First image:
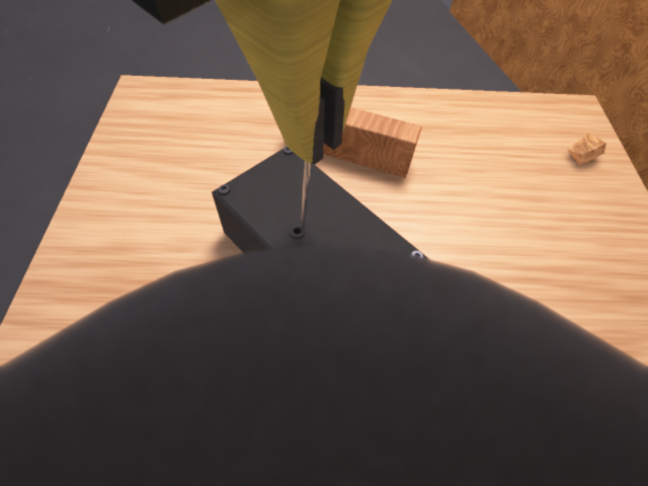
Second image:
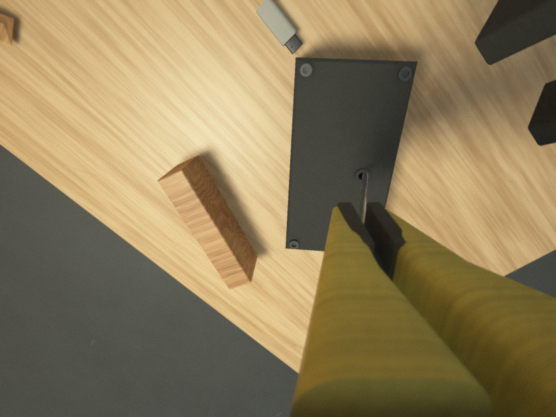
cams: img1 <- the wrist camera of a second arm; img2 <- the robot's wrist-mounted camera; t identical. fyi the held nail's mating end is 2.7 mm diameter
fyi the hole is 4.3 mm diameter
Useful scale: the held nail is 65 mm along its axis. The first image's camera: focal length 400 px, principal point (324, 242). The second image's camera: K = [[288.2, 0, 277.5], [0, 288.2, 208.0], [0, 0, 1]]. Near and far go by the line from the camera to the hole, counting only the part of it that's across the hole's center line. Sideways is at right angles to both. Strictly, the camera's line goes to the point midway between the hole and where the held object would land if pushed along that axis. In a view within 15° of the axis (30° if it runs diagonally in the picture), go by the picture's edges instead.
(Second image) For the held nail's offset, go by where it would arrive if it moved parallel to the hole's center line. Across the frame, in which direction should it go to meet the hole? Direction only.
left

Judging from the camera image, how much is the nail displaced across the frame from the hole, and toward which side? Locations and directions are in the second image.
2.9 mm toward the right

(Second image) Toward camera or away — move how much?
3.2 mm away from the camera.

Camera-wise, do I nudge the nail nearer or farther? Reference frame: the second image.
farther

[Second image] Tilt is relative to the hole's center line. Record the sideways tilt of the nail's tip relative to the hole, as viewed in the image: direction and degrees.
Right, 14°
